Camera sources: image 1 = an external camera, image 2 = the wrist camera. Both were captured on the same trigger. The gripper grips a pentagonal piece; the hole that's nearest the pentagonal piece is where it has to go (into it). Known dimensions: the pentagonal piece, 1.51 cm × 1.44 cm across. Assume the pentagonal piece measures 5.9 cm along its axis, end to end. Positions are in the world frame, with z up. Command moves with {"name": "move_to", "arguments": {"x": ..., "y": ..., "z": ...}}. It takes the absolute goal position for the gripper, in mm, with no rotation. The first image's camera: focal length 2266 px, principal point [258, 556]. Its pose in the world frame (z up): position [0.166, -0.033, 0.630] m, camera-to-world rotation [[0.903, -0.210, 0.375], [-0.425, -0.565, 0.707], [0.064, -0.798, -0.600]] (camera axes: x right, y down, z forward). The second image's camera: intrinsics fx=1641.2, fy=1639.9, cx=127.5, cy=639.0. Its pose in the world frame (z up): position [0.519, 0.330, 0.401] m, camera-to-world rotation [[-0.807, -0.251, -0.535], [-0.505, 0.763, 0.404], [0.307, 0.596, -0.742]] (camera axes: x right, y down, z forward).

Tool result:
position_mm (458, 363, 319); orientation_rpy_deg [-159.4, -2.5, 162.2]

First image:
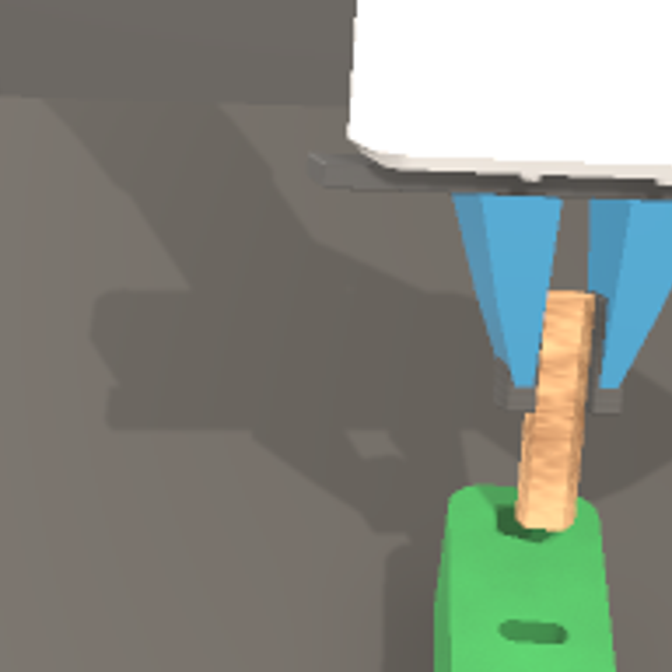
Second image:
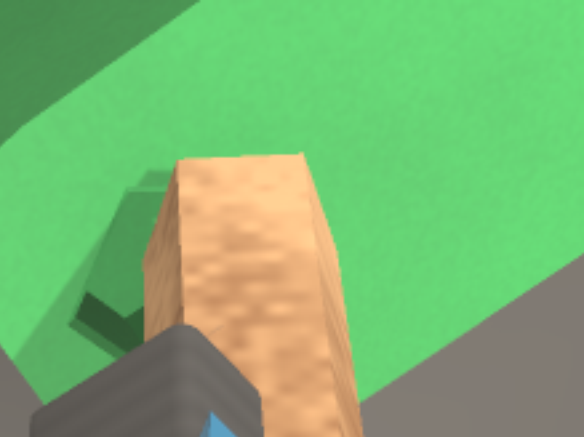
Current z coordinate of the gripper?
319 mm
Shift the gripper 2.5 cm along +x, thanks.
{"name": "move_to", "arguments": {"x": 483, "y": 363, "z": 319}}
